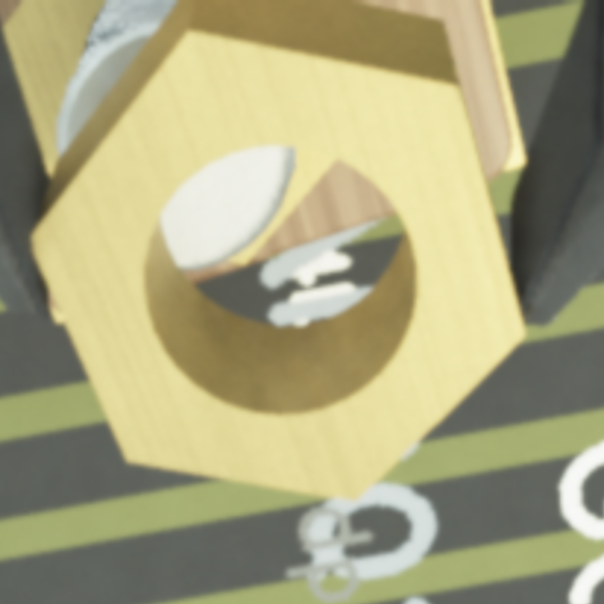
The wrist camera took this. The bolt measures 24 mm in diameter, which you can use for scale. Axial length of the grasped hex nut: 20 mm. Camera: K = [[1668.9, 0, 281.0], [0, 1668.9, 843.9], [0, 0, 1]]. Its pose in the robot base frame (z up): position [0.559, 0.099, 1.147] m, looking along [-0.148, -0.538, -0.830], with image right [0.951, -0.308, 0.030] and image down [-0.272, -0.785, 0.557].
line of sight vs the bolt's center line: 11 degrees

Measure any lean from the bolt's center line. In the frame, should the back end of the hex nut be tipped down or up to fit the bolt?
up

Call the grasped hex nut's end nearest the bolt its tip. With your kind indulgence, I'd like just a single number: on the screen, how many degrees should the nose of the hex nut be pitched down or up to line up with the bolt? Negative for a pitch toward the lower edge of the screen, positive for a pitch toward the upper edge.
-7°
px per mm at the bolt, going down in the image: 10.8

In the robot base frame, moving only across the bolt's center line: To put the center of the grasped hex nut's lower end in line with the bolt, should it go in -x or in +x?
-x

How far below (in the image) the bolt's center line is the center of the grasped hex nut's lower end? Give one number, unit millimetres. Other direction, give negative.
4.0
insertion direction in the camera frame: [-0.03, -0.56, 0.83]

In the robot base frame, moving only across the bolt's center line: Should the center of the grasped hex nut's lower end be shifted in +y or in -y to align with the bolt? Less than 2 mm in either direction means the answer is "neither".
+y

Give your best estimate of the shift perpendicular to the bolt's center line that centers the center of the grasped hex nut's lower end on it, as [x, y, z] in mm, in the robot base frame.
[-8.6, 7.0, 0.0]
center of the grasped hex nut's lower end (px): (283, 205)
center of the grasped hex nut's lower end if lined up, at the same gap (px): (176, 162)
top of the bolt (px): (177, 152)

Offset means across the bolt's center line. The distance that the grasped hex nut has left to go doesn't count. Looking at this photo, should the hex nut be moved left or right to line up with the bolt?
It should be moved left.

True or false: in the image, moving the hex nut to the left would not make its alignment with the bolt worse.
True
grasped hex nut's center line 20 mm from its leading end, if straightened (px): (290, 260)
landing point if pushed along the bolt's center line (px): (282, 194)
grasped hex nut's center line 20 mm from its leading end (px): (280, 286)

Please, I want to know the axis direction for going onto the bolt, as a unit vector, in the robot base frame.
[0.00, 0.00, -1.00]
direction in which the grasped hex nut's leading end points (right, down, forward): [0.01, -0.65, 0.76]
